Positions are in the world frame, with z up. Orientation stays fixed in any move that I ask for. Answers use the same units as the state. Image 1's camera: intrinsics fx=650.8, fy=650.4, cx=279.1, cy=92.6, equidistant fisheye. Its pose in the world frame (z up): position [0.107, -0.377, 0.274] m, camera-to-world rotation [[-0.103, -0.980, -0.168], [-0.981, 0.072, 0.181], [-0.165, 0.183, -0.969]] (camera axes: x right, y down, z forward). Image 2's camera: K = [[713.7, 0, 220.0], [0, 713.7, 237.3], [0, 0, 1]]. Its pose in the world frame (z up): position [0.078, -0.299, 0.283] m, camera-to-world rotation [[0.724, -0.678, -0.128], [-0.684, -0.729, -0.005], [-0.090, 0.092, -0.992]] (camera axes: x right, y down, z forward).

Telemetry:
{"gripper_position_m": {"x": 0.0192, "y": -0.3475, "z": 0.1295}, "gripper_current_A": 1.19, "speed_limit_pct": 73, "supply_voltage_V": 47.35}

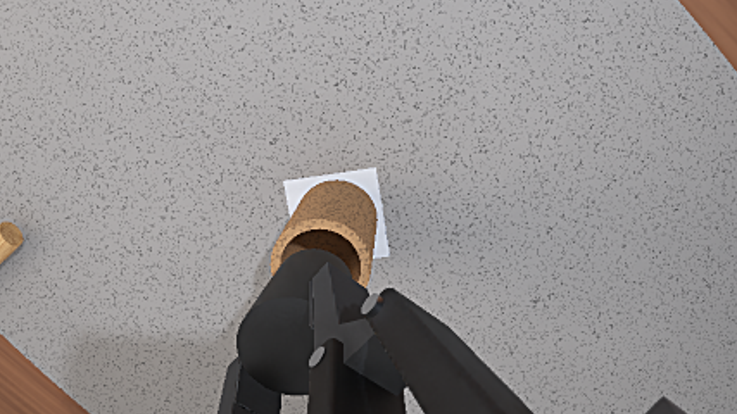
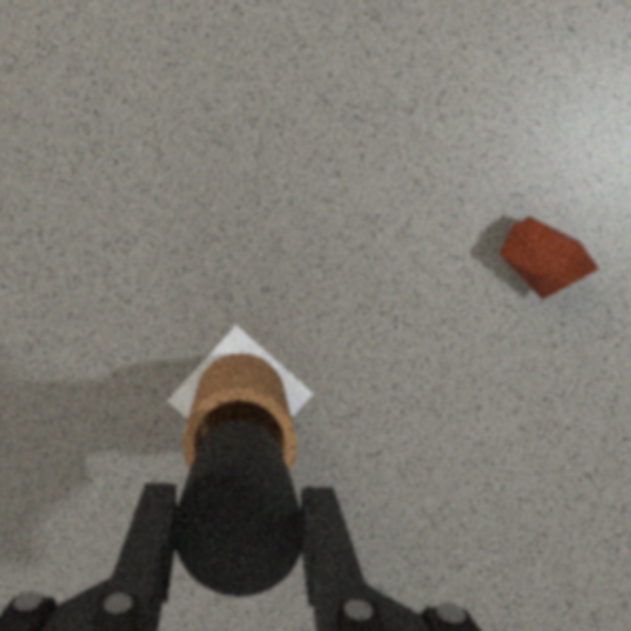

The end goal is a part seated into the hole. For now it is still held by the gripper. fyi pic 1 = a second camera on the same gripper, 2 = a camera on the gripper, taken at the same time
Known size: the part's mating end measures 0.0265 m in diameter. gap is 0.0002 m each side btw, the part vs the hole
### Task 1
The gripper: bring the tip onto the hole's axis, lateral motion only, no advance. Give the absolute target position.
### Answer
{"x": 0.0192, "y": -0.3474, "z": 0.1295}
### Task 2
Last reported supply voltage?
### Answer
47.35 V
